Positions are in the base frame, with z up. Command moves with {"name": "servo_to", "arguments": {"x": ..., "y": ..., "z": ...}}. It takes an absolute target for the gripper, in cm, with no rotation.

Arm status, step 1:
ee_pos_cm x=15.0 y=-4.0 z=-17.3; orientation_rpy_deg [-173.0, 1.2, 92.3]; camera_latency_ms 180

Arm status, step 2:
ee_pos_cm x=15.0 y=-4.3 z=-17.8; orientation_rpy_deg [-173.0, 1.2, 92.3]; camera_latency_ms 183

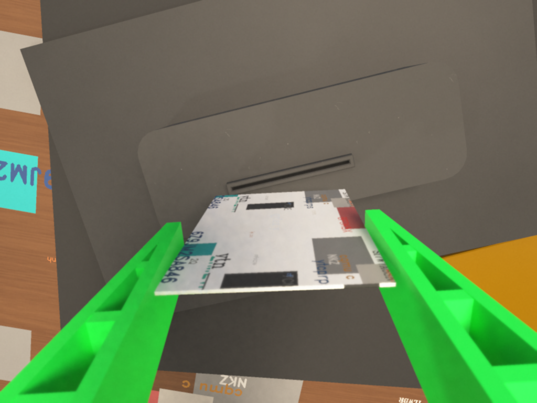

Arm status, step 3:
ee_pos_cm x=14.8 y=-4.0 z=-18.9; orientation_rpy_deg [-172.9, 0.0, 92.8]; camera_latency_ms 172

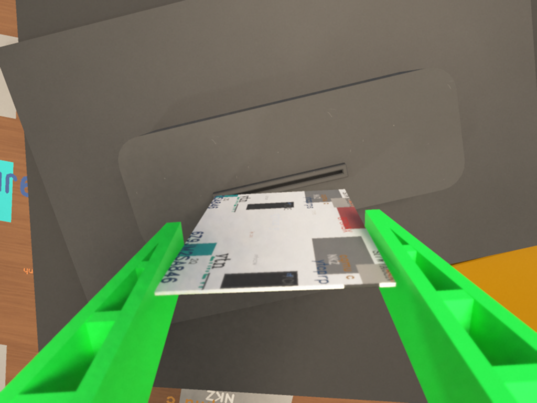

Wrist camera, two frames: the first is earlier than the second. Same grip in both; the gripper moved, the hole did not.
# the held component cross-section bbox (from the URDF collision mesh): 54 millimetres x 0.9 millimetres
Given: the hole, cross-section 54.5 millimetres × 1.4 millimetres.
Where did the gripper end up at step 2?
x=15.0 y=-4.3 z=-17.8
